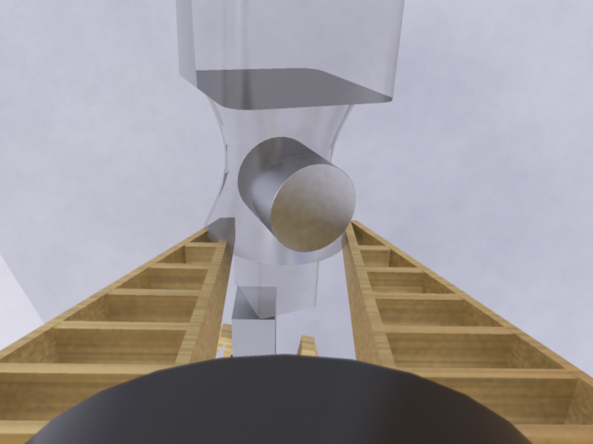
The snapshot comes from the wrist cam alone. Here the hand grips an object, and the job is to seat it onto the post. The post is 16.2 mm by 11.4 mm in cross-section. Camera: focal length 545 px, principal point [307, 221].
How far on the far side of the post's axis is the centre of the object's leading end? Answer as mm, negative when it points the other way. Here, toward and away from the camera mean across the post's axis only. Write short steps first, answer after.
Leading end at [273, 292], post at [255, 302]
Gap along the axis ≈ 4.9 mm
Pushed straight on, it lands at [273, 307]
Its miss has a component of 6.0 px toward the camera
Scale that way ≈ 2.07 px/mm
Offset = 6.0 / 2.07 = 2.9 mm
Answer: -2.9

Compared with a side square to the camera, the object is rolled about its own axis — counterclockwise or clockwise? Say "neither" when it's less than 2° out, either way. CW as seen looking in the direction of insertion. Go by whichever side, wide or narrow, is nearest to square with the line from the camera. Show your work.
Across its leading end, its midline runs from [245, 298] to [300, 287]
Square to the camera, that would run from [243, 292] to [303, 293]
So it's rolled about 23° counterclockwise
Answer: counterclockwise

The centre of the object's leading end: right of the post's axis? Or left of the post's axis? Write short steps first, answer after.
Leading end at [273, 292], post at [255, 302]
Gap along the axis ≈ 4.9 mm
Pushed straight on, it lands at [273, 307]
Its miss has a component of 18.3 px right
Scale that way ≈ 3.65 px/mm
Offset = 18.3 / 3.65 = 5.0 mm
Answer: right

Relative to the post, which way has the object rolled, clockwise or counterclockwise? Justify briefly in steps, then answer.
Across its leading end, its midline runs from [245, 298] to [300, 287]
Matched to the post, that would run from [243, 291] to [303, 293]
So it's rolled about 24° counterclockwise
Answer: counterclockwise

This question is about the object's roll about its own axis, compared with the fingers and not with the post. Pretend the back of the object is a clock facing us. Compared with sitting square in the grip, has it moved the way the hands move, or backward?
It has moved backward, 24°.

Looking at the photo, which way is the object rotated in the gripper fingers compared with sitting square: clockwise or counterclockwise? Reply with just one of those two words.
counterclockwise

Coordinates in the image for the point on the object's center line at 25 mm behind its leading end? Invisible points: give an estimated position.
[276, 207]

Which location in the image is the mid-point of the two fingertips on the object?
[288, 229]

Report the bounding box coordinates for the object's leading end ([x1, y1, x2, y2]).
[232, 269, 317, 320]

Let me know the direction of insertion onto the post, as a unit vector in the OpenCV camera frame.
[-0.03, 0.90, 0.43]

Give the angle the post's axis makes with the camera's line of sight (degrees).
56

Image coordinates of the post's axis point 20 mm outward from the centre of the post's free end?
[254, 238]

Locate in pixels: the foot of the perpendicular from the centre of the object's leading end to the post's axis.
[255, 287]
